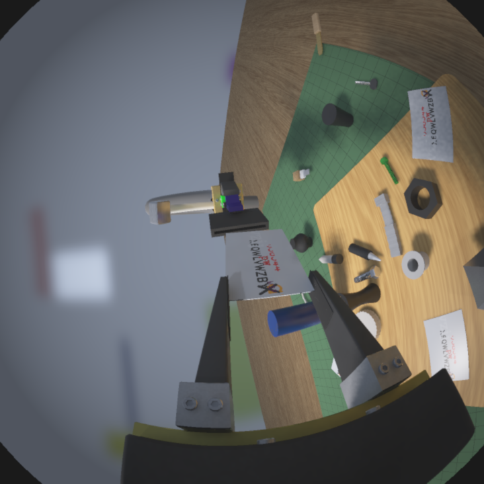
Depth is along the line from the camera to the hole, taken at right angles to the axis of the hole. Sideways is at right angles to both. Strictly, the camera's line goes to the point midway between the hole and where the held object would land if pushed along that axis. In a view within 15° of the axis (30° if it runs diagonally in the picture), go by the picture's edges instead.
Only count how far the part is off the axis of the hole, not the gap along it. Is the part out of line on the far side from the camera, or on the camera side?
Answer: On the camera side, 3.0 mm.
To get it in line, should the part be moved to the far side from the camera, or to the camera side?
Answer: To the far side from the camera, 3.0 mm.
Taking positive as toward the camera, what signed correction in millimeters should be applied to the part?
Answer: -3.0 mm
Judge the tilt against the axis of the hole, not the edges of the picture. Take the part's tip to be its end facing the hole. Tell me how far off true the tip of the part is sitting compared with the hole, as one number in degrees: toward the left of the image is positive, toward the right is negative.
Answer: -7°
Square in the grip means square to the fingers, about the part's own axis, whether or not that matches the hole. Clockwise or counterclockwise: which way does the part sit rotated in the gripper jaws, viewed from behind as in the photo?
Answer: Counterclockwise
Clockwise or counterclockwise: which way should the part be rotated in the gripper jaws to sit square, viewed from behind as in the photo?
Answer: Clockwise
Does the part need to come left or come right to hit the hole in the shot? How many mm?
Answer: Left, 11.1 mm
